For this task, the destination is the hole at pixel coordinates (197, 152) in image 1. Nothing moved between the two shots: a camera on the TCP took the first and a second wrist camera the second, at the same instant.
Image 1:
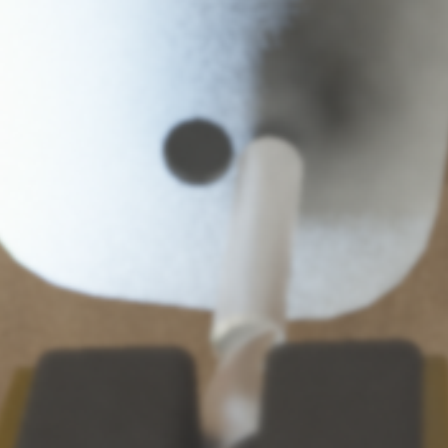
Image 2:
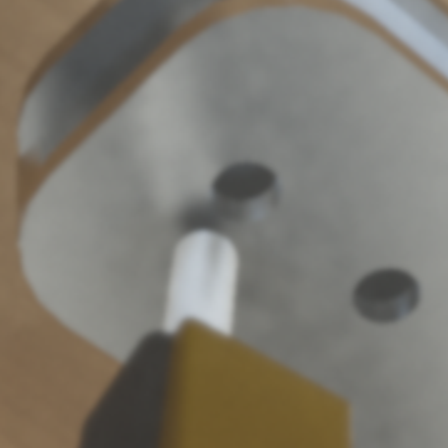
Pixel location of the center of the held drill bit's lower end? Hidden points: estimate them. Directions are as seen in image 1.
(270,164)

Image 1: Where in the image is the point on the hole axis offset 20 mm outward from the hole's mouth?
(188,235)

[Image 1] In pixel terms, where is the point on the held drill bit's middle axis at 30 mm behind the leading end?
(243,376)

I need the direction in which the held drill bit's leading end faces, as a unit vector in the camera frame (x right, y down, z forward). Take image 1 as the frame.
[-0.02, -0.52, 0.85]

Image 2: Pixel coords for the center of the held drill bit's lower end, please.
(205,256)

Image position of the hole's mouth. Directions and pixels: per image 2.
(245,192)

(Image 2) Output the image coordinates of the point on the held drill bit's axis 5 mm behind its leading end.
(202,287)

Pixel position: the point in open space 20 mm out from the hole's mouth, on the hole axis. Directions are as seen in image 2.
(269,352)

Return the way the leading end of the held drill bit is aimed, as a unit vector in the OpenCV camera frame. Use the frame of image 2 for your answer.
[-0.02, -0.52, 0.85]

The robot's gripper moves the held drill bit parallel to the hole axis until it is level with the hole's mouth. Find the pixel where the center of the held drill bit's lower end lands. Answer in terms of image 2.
(203,239)

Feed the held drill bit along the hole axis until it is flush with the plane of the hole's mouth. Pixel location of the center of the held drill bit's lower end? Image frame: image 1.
(270,155)

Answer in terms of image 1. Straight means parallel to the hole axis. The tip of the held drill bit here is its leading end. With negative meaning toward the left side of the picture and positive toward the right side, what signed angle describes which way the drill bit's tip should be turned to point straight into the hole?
-2°

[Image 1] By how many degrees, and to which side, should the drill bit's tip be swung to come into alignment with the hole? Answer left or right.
2 degrees, left

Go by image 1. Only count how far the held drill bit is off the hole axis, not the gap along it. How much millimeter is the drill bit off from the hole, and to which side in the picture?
5.3 mm to the right

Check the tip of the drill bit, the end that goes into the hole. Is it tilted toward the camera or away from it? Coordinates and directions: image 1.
Toward the camera

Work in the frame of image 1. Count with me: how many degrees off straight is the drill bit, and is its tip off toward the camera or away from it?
10 degrees, toward the camera.
